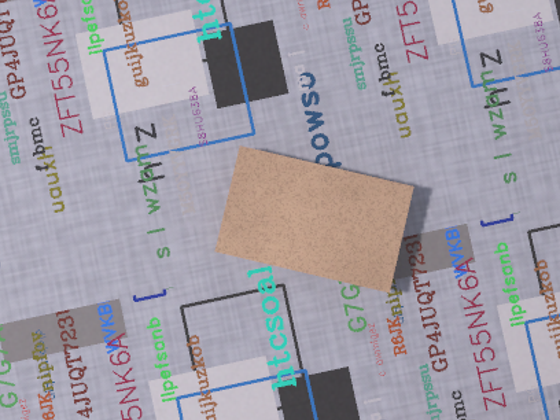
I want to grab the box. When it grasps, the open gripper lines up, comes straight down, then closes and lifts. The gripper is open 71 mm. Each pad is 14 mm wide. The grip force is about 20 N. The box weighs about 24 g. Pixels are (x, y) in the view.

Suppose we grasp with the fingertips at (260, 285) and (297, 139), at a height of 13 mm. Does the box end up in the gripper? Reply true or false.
true
